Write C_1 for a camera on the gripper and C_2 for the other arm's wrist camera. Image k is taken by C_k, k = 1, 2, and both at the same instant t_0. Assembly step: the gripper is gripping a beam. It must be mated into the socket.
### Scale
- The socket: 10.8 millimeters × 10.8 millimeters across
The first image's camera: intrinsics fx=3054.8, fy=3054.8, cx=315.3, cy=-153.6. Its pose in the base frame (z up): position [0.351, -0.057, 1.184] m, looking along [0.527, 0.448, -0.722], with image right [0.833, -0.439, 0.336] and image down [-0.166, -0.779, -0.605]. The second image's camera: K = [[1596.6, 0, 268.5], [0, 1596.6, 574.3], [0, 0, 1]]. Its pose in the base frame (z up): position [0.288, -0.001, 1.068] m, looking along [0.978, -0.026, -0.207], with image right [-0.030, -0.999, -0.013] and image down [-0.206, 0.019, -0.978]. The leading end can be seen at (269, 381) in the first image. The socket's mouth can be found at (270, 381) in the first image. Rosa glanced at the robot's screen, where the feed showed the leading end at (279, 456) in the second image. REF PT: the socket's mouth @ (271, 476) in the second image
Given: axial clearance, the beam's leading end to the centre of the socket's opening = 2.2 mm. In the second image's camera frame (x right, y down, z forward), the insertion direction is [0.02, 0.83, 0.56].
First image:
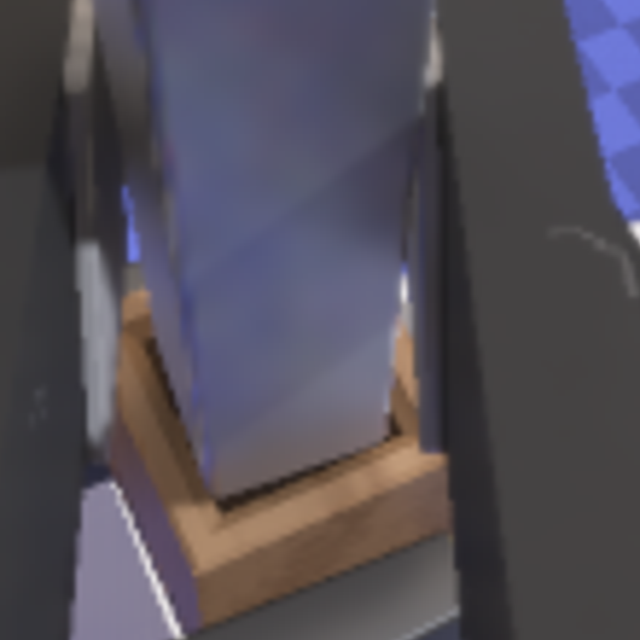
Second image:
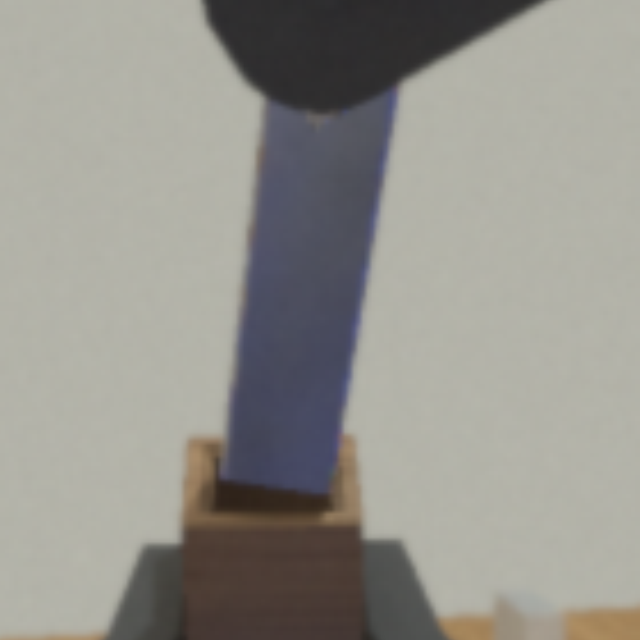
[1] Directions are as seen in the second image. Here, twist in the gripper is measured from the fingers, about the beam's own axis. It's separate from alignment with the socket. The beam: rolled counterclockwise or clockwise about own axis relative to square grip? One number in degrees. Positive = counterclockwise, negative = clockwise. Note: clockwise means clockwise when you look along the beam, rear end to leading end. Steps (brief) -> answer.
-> Across its leading end, its midline runs from (224, 448) to (335, 464)
Square in the fingers, that would run from (229, 440) to (331, 473)
So it's rolled about 18° counterclockwise
So: 18

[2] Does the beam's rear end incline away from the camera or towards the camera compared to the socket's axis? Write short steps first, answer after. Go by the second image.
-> If it were straight, the beam would be seen about 60° from end-on
It's seen about 58° from end-on
Its rear end leans 60 - 58 = 2° towards the camera, so its leading end points away from the camera
So: towards

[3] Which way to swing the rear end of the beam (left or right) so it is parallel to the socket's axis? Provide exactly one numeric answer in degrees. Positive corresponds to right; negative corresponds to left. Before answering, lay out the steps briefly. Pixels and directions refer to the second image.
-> Leading end at (279, 456)
30 mm back along its center line: (325, 134)
If it were straight, that would be at (275, 126)
The difference has a component of 50.1 px right
At about 12.72 px/mm, that's 50.1 / 12.72 = 3.9 mm
Its rear end leans asin(3.9 / 30) = 7° that way, so its leading end points left
So: -7

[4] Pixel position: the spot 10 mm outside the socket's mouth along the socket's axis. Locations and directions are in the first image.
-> (266, 311)

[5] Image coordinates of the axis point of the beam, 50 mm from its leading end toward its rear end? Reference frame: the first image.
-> (255, 87)

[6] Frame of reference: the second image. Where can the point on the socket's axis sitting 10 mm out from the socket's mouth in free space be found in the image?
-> (269, 377)

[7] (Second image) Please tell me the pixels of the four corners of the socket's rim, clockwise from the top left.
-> (213, 448), (328, 446), (333, 506), (210, 508)

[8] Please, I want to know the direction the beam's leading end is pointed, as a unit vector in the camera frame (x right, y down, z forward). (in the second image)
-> [-0.12, 0.80, 0.59]

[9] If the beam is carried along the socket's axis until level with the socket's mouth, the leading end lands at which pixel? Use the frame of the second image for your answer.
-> (280, 478)

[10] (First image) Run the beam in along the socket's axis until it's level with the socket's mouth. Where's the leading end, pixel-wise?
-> (270, 396)
